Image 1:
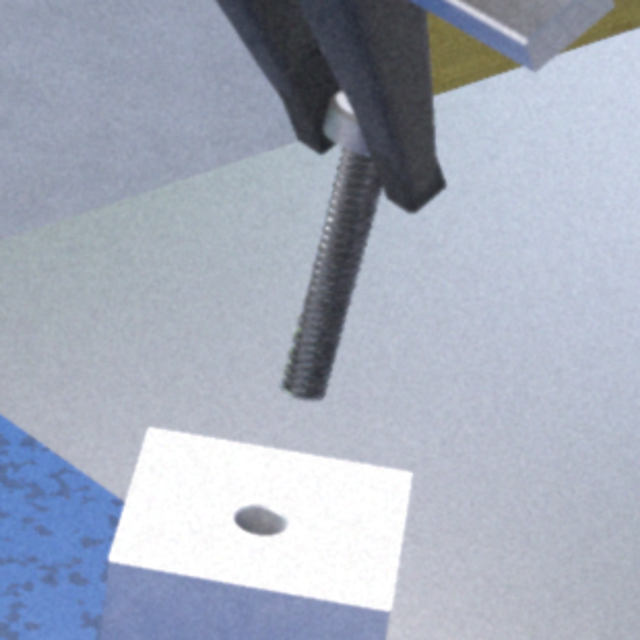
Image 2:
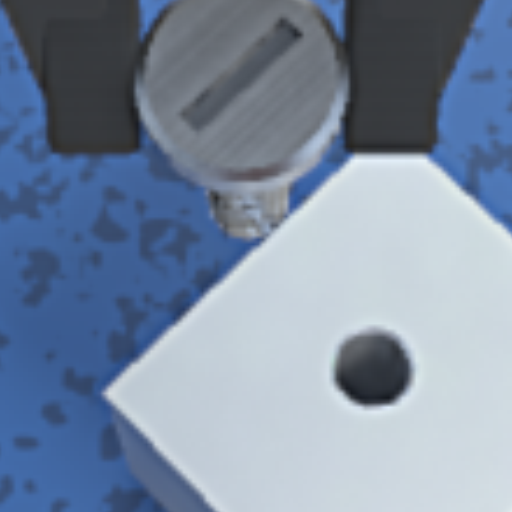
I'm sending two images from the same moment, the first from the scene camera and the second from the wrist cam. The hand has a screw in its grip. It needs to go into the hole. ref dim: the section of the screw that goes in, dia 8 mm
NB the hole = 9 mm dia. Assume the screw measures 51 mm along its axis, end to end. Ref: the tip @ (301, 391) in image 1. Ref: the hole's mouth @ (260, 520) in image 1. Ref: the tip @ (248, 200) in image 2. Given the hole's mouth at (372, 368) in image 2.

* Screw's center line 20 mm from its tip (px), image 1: (331, 283)
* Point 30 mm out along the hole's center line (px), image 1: (280, 373)
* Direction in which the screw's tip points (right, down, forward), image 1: [-0.18, 0.90, 0.41]
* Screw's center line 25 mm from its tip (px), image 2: (245, 149)
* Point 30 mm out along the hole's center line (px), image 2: (393, 300)
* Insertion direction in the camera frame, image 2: [0.00, 0.37, 0.93]
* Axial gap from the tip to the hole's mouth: 37.1 mm
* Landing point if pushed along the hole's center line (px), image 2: (247, 300)
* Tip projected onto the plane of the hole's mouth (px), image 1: (276, 576)

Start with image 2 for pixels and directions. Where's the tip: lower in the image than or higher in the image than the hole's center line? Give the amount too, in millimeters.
8.2 mm higher

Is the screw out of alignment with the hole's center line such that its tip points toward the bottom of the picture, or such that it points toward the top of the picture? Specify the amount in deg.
8.4 deg up

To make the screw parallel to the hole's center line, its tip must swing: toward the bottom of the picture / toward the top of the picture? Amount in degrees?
8.4 deg down

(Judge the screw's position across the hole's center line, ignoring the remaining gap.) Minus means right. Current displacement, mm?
14.5 mm

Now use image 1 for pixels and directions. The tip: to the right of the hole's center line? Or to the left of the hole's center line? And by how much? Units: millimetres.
3.9 mm right

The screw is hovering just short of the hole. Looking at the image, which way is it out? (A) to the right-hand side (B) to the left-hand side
A
